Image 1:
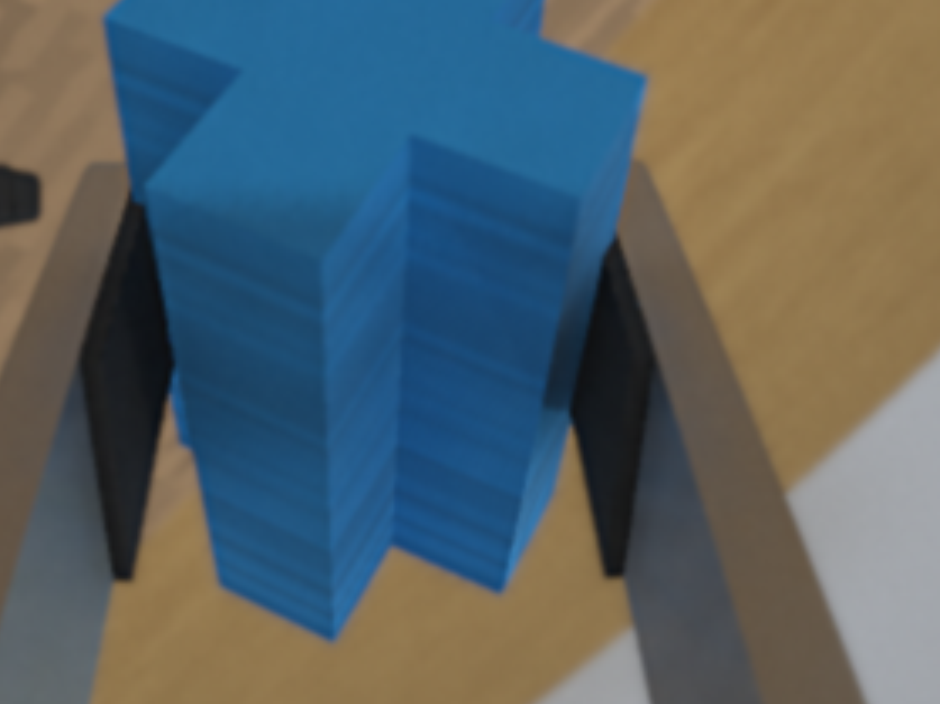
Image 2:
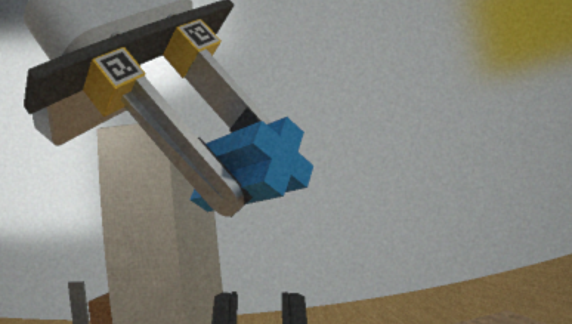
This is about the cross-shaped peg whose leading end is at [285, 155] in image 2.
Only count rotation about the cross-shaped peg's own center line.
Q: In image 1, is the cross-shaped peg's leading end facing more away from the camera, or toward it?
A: away
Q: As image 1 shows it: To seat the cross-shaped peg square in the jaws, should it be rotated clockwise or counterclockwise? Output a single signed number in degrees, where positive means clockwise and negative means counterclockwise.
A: -28
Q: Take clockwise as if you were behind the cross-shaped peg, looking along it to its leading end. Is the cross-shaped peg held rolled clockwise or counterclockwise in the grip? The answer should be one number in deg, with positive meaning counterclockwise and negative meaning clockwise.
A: -28
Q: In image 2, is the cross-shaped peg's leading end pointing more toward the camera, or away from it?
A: toward
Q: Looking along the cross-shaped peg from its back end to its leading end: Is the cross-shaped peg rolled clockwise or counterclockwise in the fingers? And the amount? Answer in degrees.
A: 28° clockwise
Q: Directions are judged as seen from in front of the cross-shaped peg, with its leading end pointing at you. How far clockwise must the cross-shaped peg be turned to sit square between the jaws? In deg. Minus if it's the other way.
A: 28
